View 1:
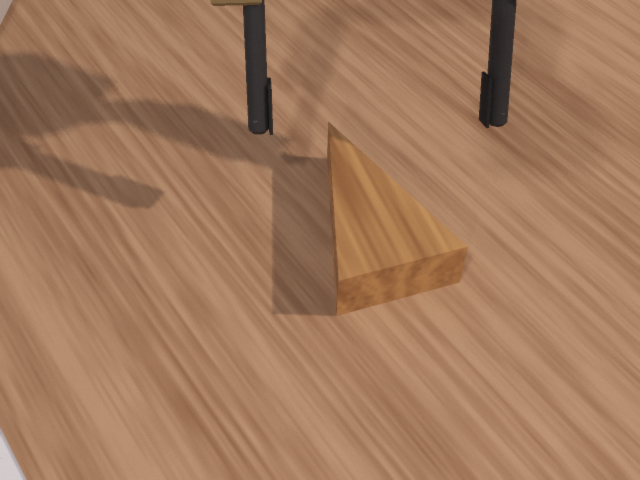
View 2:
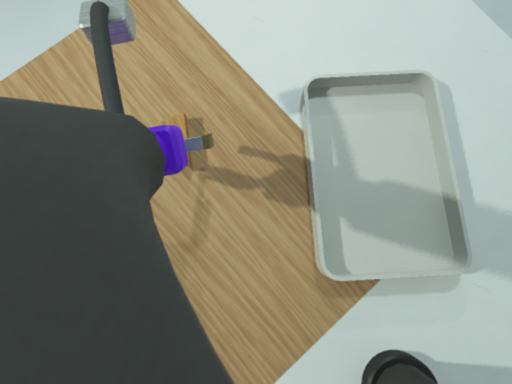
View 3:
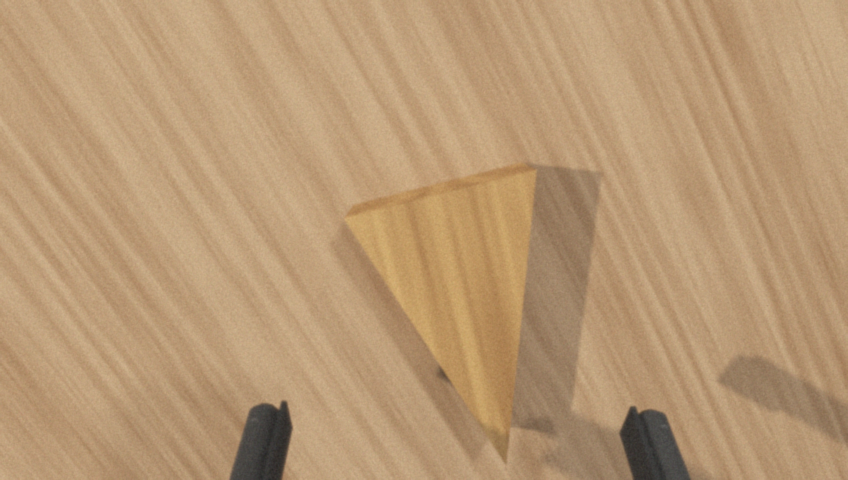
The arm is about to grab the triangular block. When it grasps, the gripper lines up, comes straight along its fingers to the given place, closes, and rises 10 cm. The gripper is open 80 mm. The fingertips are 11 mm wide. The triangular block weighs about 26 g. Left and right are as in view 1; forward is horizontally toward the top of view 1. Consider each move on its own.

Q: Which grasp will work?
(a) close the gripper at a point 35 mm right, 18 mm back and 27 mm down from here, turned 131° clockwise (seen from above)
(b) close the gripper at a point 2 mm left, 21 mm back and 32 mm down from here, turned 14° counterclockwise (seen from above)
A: (b)
